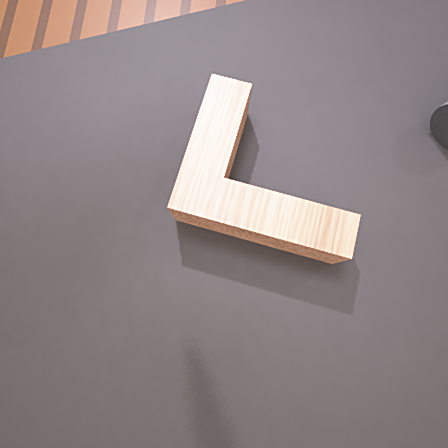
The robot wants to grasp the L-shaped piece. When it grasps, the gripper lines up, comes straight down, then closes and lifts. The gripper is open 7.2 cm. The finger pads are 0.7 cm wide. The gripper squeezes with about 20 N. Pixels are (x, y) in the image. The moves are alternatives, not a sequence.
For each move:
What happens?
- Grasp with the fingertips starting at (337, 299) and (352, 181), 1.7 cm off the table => It's held firmly, and lifts cleanly.
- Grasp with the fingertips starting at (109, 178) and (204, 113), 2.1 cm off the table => A finger hits the L-shaped piece on the way in.
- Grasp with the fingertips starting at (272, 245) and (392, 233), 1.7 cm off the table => A finger hits the L-shaped piece on the way in.
